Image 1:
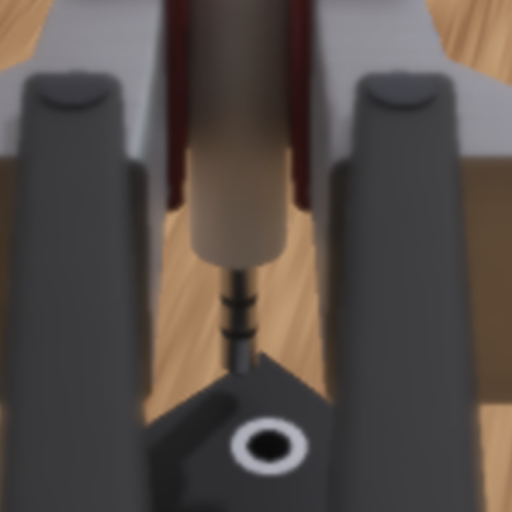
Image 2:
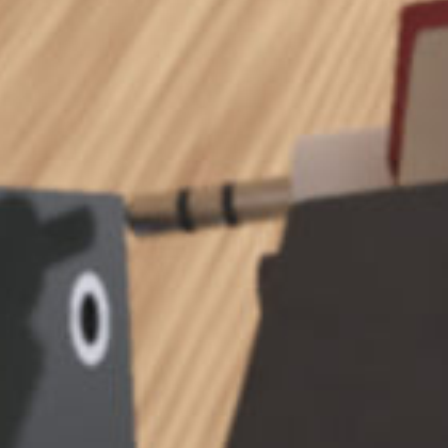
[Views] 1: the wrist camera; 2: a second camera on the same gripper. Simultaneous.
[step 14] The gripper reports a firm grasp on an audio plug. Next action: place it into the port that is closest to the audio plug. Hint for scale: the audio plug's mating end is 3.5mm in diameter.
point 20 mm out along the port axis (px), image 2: (344, 301)
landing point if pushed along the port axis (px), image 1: (238, 387)
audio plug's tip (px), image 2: (131, 218)

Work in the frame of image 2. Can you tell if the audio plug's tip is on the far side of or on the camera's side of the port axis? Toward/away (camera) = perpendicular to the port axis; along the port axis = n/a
far side
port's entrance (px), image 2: (89, 318)
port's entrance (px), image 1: (269, 446)
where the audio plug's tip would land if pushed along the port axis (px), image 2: (100, 220)

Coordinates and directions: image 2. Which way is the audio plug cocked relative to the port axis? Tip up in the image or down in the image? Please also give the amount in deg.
down, 3.1°

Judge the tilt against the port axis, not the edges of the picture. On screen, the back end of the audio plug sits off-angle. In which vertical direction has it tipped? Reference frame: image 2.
Up

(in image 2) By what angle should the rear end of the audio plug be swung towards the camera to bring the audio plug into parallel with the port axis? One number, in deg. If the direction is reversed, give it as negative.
2.9

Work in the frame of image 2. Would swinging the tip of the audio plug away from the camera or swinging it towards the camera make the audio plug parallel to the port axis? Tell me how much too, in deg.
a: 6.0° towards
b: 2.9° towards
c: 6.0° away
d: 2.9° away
d
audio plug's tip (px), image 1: (238, 366)
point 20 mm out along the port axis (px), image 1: (271, 270)

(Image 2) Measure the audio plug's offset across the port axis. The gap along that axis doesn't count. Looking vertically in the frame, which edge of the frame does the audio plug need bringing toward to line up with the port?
The bottom edge
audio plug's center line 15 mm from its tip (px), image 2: (320, 193)
